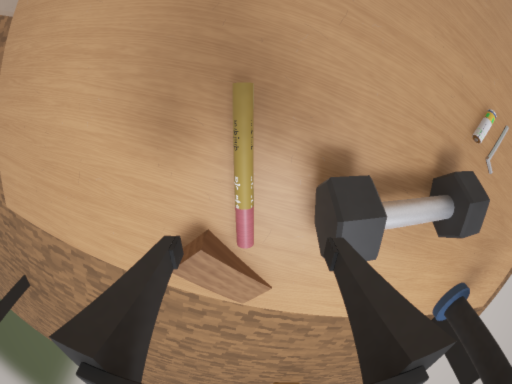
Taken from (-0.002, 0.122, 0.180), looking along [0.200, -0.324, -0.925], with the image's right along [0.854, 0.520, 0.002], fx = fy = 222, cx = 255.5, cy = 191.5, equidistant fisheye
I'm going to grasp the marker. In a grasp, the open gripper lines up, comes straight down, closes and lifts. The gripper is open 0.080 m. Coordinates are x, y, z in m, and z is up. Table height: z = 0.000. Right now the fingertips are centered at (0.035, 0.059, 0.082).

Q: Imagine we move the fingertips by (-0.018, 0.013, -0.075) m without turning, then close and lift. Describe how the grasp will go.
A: It's held firmly, and lifts cleanly.
